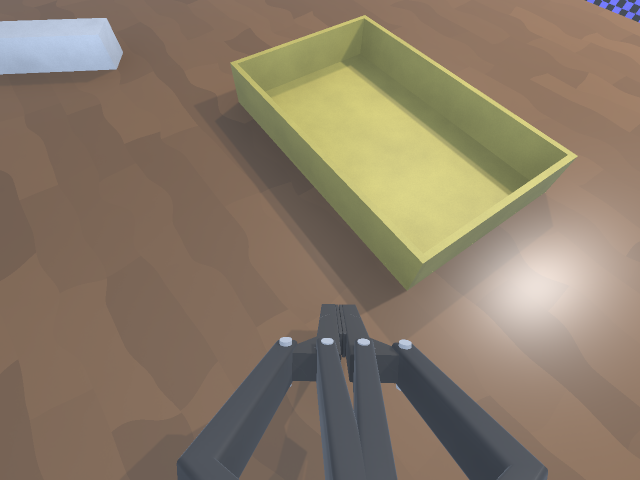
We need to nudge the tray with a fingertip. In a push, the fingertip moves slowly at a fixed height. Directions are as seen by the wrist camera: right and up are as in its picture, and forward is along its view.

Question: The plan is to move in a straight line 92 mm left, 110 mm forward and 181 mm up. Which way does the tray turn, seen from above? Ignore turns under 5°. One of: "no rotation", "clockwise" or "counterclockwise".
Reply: no rotation

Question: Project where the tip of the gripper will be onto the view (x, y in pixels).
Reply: (220, 67)
